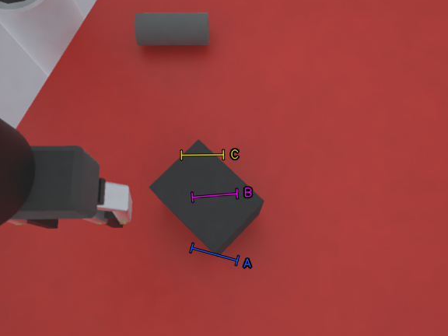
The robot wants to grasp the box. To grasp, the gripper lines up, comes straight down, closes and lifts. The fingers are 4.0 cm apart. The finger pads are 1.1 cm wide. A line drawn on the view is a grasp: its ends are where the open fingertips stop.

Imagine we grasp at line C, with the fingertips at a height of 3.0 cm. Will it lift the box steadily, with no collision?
No.
